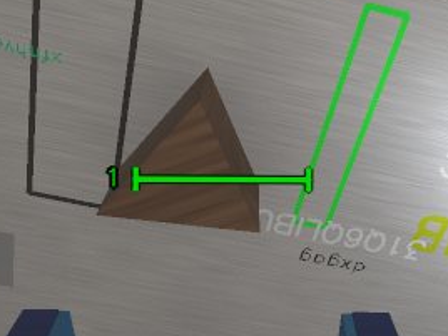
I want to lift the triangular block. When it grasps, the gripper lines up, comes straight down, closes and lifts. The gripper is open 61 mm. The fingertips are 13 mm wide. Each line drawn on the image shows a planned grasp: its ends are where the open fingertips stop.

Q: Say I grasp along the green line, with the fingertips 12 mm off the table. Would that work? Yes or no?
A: No
